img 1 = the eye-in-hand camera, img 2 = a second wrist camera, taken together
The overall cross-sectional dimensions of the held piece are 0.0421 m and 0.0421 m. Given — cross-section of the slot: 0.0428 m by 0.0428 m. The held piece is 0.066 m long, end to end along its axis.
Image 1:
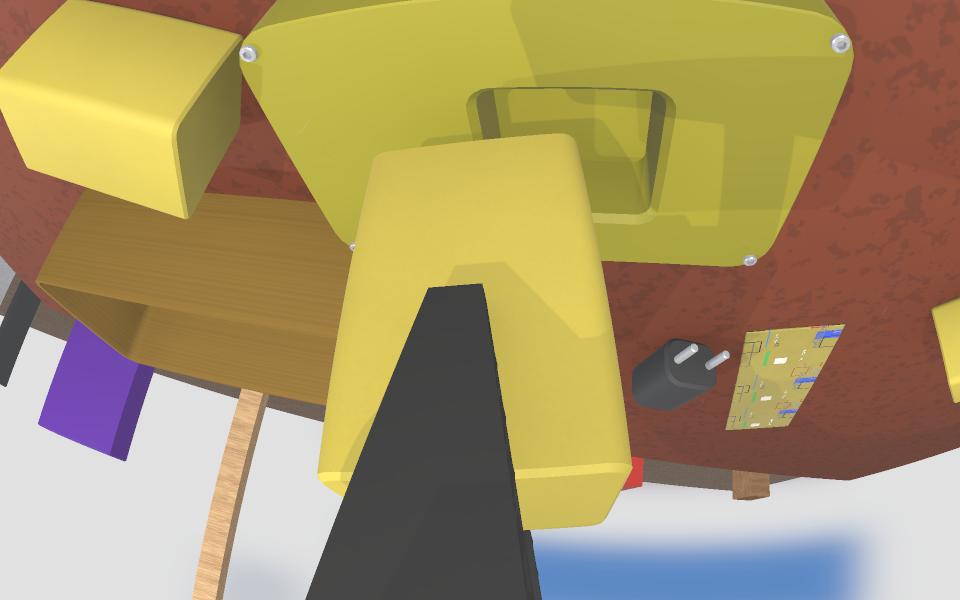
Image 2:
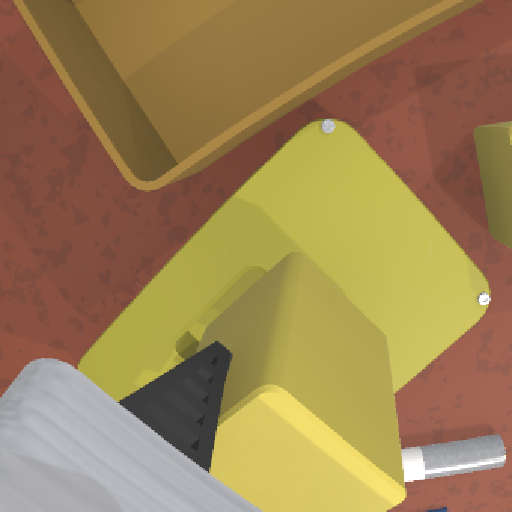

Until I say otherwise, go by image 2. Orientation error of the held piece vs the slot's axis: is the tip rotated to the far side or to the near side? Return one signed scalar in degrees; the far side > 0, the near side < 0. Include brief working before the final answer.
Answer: If it were straight, the held piece would be seen about 21° from end-on
It's seen about 31° from end-on
Its tail end leans 31 - 21 = 10° to the far side, so its tip points to the near side
Final answer: -10
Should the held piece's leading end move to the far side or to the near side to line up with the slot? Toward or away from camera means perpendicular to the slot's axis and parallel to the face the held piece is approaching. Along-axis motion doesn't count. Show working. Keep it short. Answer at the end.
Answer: Image 2: tip at x=295, y=335, slot at x=254, y=351
Image 1: tip at x=483, y=212, slot at x=572, y=163
Let g be the gap along the axis, d the offset away from image 2's camera, and s the offset to the right in image 2
s ≈ 12.3 mm
In image 2 it looks -7.9 mm out along the axis: 0.4 g + 0.91 d - 0.07 s = -7.9
In image 1 it looks 11.6 mm out along the axis: 0.71 g - 0.42 d - 0.57 s = 11.6
Solving: g = 17.2 mm, d = -15.3 mm
Final answer: Far side
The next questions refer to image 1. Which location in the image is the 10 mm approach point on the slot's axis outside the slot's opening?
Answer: x=571, y=193
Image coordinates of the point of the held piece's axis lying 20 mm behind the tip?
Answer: x=484, y=282
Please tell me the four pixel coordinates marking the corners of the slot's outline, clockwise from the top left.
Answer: x=472, y=95, x=669, y=97, x=649, y=220, x=496, y=216
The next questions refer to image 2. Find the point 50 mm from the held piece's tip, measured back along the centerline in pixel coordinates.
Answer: x=280, y=445
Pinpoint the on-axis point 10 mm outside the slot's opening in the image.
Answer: x=251, y=363
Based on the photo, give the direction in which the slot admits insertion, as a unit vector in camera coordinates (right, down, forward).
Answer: [-0.03, -0.31, 0.95]
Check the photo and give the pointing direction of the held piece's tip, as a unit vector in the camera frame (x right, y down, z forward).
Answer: [0.01, -0.46, 0.89]
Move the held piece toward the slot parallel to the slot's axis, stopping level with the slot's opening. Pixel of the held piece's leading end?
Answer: x=296, y=317
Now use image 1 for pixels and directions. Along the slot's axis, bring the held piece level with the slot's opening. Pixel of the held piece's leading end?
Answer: x=492, y=158
